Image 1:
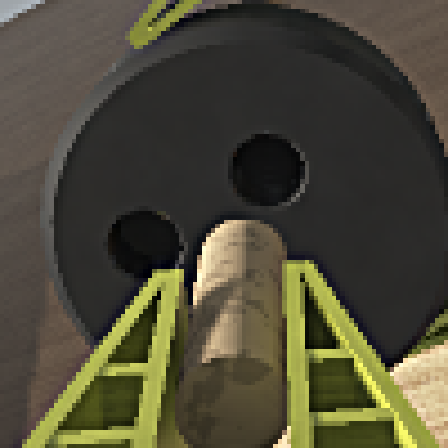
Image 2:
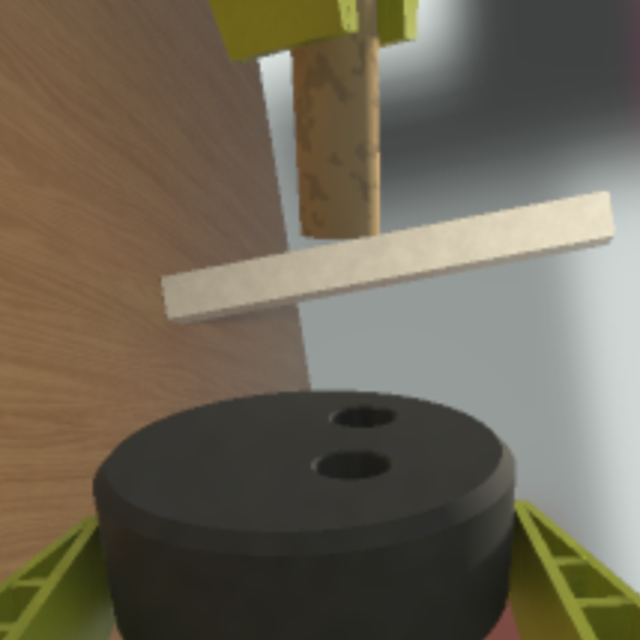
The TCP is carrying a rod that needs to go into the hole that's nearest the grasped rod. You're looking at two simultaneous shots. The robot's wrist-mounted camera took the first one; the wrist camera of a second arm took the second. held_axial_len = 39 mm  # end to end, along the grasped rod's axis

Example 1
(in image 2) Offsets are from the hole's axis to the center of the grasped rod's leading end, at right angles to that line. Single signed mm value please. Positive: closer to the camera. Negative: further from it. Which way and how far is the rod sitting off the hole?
-3

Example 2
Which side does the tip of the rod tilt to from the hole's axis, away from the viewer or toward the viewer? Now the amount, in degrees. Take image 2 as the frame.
away, 2°
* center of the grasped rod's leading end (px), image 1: (243, 259)
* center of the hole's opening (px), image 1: (267, 172)
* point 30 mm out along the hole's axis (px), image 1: (258, 244)
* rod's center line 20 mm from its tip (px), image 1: (239, 324)
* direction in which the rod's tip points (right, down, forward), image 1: [-0.09, -0.31, 0.95]
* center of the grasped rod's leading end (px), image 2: (340, 233)
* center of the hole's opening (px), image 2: (352, 463)
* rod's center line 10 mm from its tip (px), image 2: (337, 144)
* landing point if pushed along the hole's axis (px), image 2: (348, 457)
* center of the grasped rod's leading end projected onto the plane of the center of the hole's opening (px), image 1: (255, 186)

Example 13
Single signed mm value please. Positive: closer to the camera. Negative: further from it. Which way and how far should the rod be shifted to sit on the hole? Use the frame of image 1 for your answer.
2

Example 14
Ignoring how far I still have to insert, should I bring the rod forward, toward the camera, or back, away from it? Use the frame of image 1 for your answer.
I should bring it forward.
